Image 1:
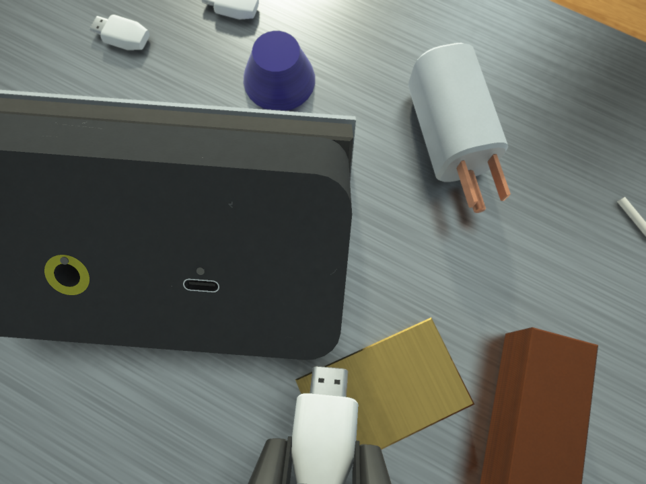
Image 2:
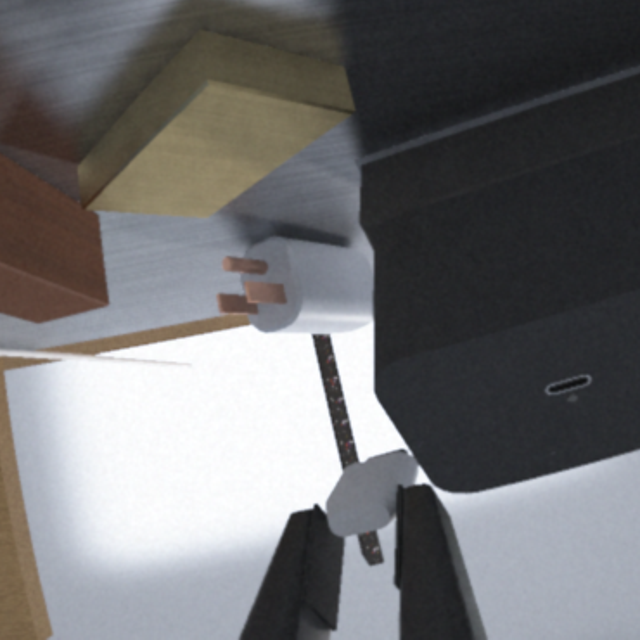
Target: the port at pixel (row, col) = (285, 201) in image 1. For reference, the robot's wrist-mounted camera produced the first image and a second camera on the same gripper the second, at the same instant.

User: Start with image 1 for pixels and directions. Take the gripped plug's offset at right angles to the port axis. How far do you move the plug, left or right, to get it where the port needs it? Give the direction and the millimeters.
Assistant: 35 mm left
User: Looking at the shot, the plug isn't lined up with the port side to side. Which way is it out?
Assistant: Right
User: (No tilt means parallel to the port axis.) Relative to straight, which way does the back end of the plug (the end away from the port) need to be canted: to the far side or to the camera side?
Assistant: Camera side
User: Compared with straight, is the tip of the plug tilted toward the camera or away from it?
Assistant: The tip is tilted 34° toward the camera.
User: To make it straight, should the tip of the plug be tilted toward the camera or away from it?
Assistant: The tip should be tilted 34° away from the camera.
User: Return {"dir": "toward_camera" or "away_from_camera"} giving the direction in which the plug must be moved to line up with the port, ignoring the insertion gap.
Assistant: {"dir": "toward_camera"}
